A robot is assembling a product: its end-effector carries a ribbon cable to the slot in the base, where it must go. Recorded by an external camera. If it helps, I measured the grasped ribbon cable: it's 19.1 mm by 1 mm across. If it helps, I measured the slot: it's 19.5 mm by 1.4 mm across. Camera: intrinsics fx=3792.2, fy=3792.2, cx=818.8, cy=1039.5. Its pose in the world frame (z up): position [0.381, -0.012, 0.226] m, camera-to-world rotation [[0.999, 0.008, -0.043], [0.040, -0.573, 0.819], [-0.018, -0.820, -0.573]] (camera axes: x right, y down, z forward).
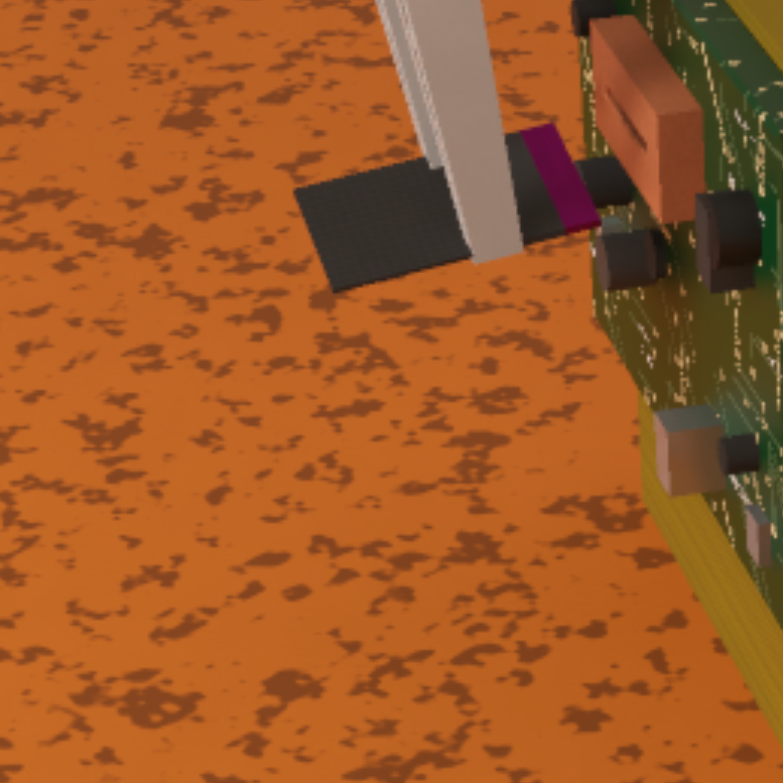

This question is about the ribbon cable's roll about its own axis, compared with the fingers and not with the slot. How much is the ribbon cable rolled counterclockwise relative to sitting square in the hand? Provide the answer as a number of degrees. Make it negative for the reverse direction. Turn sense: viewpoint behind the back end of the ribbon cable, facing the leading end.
-27.2

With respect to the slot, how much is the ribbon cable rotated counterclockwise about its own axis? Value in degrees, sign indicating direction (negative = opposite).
-12.8

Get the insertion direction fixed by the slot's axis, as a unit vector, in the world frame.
[0.95, 0.32, 0.00]

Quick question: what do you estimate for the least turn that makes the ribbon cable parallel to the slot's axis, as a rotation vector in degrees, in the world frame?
[-2, 7, 0]

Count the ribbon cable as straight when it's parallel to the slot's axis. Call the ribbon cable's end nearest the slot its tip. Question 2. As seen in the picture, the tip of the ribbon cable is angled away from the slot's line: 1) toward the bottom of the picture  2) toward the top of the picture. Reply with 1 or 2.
2

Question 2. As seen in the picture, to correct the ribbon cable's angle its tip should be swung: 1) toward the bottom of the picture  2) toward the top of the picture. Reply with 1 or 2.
1

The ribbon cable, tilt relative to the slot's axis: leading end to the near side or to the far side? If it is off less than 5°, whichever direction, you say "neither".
neither

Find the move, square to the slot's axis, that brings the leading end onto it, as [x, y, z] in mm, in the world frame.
[-0.8, 2.4, 4.4]

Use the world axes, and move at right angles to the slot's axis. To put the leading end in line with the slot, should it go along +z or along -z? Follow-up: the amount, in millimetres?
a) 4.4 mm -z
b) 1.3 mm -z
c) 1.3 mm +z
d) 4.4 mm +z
d

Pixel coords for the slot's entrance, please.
[625, 119]

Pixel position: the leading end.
[577, 173]

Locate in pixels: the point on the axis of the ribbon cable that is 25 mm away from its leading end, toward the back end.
[357, 229]

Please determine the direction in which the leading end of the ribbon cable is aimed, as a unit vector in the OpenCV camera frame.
[0.95, -0.28, 0.16]

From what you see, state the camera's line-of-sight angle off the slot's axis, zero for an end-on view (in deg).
78.0°

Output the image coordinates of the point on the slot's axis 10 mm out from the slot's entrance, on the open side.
[536, 131]

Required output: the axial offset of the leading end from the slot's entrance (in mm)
6.2 mm

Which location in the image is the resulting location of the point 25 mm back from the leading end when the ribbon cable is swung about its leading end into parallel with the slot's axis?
[352, 202]

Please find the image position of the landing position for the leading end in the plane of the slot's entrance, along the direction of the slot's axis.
[632, 166]

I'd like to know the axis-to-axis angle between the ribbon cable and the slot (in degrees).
7.1°
